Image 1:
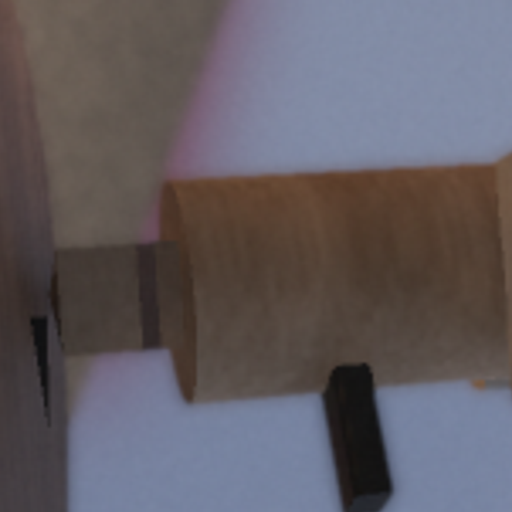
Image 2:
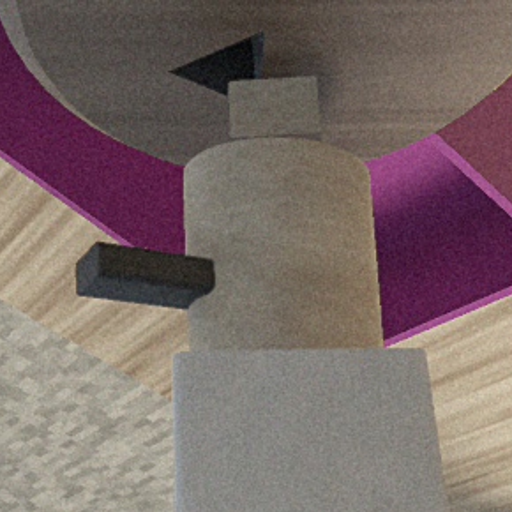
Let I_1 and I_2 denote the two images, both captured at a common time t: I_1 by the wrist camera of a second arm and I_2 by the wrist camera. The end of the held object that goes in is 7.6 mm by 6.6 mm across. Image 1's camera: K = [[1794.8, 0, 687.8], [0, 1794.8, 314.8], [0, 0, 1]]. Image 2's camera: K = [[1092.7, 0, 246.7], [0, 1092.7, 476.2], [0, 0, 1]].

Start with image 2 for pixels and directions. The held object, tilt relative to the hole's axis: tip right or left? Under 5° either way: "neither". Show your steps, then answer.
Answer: Tip at (272, 91)
20 mm back along its center line: (284, 309)
If it were straight, that would be at (290, 286)
The difference has a component of 7.2 px left
At about 12.14 px/mm, that's 7.2 / 12.14 = 0.6 mm
Its rear end leans asin(0.6 / 20) = 2° that way, so its tip points right
=> neither

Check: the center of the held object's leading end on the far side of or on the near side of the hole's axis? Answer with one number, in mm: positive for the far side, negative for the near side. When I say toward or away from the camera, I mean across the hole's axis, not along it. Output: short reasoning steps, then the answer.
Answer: Image 2: tip at (272, 91), hole at (230, 71)
Image 1: tip at (55, 300), hole at (42, 355)
Let g be the gap along the axis, d the offset away from image 2's camera, and s the offset to the right in image 2
s ≈ 3.5 mm
In image 2 it looks 1.9 mm out along the axis: 0.73 g + 0.68 d - 0.02 s = 1.9
In image 1 it looks 1.2 mm out along the axis: 0.99 g + 0.12 d - 0.02 s = 1.2
Solving: g = 1.1 mm, d = 1.7 mm
=> 1.7

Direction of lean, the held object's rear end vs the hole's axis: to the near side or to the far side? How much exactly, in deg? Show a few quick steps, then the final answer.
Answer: If it were straight, the held object would be seen about 48° from end-on
It's seen about 60° from end-on
Its rear end leans 60 - 48 = 12° to the far side, so its tip points to the near side
=> Far side, 12°

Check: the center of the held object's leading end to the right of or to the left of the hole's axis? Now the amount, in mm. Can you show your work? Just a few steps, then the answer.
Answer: Tip at (272, 91), hole at (230, 71)
Gap along the axis ≈ 1.0 mm
Pushed straight in, it lands at (271, 82)
Its miss has a component of 40.4 px right
Scale that way ≈ 11.47 px/mm
Offset = 40.4 / 11.47 = 3.5 mm
=> Right, 3.5 mm

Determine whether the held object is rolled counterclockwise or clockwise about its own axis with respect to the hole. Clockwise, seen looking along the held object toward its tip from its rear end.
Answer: Clockwise

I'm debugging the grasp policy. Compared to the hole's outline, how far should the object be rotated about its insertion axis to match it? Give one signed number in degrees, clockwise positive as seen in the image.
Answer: -24°
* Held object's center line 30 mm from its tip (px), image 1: (470, 271)
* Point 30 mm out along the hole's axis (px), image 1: (481, 319)
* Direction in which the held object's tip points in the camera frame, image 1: [-0.90, 0.08, -0.42]
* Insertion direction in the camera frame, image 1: [-0.97, 0.08, -0.22]
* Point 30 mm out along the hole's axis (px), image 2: (253, 379)
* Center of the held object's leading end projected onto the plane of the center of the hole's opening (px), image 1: (40, 301)

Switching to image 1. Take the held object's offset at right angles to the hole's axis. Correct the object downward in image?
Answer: Yes

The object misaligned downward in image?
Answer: No
